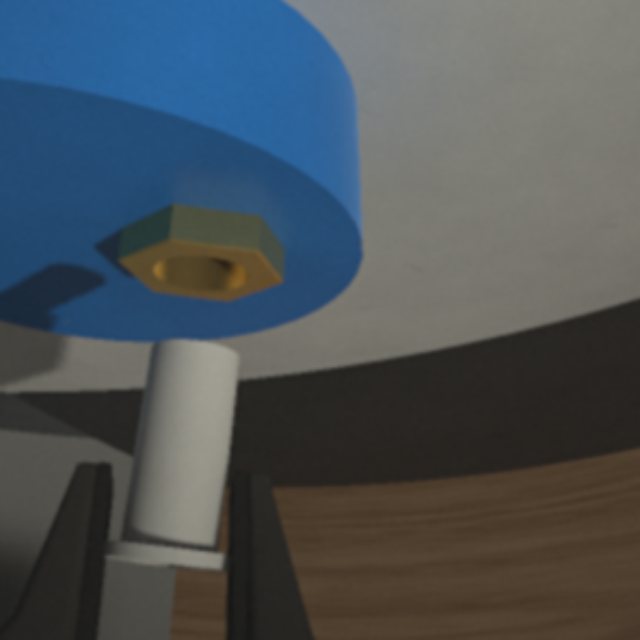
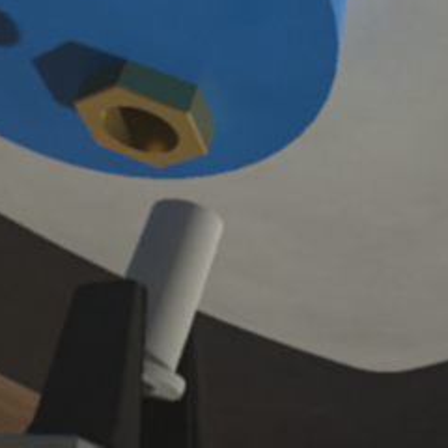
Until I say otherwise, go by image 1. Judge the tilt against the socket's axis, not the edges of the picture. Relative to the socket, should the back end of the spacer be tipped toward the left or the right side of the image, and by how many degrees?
Toward the right side, 2 degrees

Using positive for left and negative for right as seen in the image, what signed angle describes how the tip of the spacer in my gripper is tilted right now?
-2°

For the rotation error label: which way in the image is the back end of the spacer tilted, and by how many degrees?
Left, 2°

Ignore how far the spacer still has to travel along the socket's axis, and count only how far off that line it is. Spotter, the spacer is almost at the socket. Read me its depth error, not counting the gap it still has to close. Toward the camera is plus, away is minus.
+15.5 mm

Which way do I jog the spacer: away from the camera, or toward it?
away

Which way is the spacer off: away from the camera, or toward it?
toward
